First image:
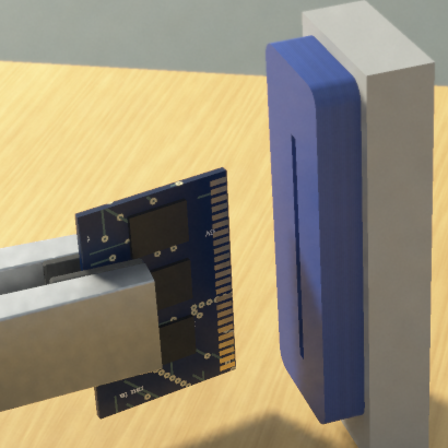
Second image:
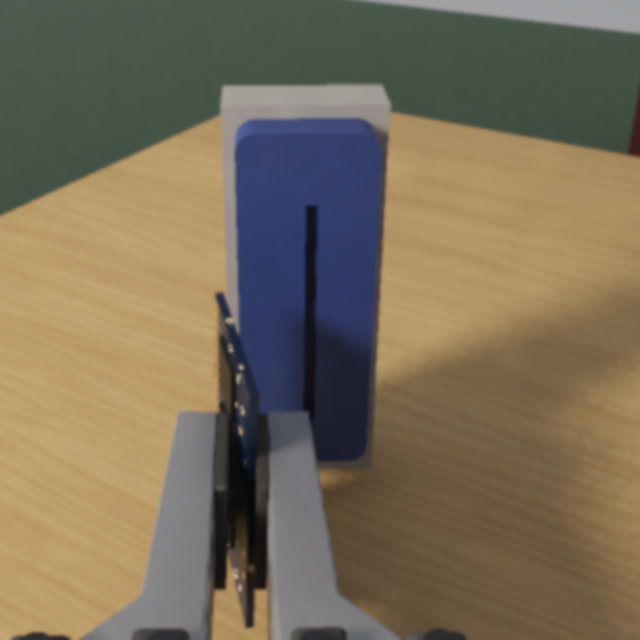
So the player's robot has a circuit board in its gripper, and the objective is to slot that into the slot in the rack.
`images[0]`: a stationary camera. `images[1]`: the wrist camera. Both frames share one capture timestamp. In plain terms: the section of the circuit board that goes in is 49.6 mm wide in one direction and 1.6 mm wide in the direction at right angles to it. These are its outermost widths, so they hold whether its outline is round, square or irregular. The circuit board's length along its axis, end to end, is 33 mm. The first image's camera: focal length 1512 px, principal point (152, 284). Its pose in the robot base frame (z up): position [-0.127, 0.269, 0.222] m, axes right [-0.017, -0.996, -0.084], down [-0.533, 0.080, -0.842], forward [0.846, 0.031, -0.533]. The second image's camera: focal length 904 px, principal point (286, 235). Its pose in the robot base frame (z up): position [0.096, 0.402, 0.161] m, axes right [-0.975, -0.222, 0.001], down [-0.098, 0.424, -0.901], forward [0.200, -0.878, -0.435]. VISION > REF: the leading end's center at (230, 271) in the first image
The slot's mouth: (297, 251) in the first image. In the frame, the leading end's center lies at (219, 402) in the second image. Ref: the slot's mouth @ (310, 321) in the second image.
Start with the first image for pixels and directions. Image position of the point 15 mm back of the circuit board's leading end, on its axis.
(166, 293)
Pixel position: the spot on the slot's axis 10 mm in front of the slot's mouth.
(249, 262)
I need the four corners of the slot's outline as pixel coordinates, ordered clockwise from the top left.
(291, 133), (295, 138), (303, 360), (299, 354)
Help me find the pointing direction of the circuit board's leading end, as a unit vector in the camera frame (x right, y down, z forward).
[0.89, -0.30, 0.35]
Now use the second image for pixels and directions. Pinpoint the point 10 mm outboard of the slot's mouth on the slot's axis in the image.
(313, 348)
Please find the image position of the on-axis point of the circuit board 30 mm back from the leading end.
(248, 507)
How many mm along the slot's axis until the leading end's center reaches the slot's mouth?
9 mm
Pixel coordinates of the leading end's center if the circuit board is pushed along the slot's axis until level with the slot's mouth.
(220, 377)
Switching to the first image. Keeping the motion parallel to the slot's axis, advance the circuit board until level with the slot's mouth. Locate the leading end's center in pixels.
(269, 263)
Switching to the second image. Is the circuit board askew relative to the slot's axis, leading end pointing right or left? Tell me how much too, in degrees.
Left, 11°
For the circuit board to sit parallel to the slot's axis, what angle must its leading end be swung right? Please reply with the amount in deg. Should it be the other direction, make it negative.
11
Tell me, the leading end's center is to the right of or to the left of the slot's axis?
Left
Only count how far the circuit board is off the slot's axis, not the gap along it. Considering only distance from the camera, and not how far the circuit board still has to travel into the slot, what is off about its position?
It is too far from the camera
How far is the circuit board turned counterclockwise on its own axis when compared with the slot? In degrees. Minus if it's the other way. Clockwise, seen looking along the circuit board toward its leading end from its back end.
-2
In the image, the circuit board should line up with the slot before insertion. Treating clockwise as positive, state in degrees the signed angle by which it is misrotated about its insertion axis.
+2°
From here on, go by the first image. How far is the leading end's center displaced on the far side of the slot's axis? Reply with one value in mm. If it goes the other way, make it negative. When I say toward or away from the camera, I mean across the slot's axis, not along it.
22
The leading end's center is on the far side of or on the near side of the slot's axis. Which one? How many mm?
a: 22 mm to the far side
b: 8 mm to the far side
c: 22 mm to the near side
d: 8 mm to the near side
a
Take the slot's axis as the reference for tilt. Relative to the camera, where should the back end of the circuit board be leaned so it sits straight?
Away from the camera
